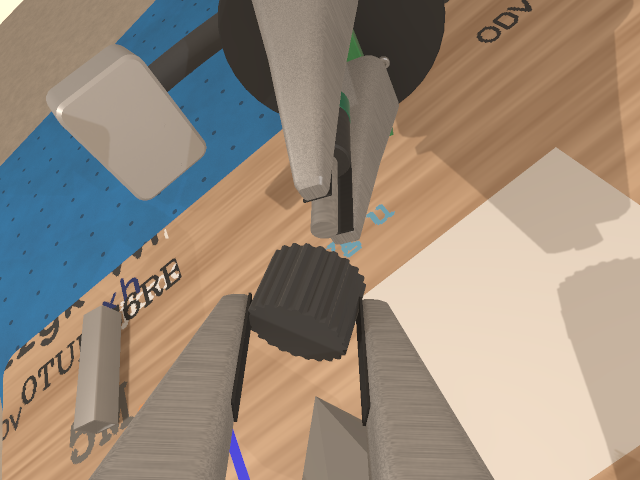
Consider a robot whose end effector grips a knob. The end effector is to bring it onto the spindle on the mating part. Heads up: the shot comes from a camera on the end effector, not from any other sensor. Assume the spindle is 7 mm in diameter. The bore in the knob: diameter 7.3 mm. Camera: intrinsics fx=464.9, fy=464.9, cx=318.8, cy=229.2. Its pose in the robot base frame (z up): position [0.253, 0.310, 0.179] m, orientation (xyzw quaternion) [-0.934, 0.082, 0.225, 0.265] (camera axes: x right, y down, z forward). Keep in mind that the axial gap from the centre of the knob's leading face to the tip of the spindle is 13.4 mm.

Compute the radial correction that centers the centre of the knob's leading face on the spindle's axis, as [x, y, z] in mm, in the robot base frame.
[0.9, -0.1, -0.9]
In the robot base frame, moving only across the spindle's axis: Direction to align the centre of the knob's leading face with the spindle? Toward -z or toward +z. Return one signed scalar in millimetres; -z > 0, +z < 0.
0.9
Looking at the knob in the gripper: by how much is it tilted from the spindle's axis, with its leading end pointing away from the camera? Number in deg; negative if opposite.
0
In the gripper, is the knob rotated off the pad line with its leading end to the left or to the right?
right
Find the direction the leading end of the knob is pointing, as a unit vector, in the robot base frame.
[0.25, 0.94, -0.25]
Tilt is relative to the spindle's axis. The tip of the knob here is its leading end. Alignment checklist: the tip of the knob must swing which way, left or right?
left
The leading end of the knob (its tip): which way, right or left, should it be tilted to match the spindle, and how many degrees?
Left, 17°
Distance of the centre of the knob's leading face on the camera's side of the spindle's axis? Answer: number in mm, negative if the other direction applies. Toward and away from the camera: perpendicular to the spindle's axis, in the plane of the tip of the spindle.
0.4
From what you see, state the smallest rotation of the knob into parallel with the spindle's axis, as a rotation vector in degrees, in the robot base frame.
[8, 2, 14]
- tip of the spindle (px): (324, 230)
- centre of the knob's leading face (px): (318, 274)
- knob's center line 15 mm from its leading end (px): (297, 330)
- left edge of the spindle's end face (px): (310, 230)
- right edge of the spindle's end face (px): (338, 230)
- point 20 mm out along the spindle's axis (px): (323, 300)
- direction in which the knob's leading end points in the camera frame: [0.30, -0.75, 0.59]
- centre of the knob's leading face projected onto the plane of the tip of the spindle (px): (319, 229)
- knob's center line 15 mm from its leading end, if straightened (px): (316, 333)
